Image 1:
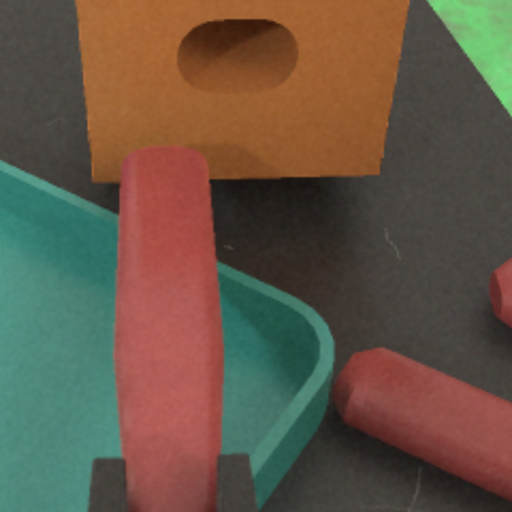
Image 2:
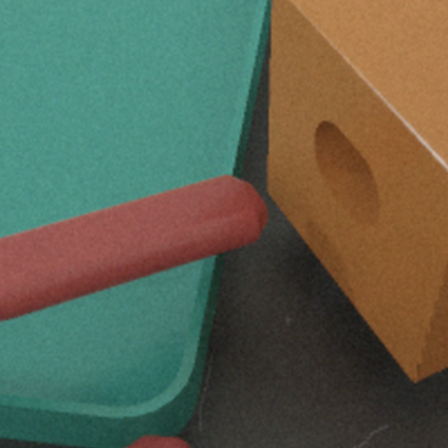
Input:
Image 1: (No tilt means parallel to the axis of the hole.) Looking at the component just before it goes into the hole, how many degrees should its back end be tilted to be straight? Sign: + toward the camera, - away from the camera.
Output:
-6.7°
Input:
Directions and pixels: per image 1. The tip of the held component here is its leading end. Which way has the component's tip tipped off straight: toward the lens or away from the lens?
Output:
Away from the lens, by 6.7°.
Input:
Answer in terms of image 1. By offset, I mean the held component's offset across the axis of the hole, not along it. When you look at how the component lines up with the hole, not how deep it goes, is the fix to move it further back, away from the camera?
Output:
No
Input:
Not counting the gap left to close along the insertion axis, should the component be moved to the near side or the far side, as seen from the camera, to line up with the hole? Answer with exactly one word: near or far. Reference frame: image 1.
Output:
near
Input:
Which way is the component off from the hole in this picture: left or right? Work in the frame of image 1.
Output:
left
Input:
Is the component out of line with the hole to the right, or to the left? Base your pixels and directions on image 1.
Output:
left
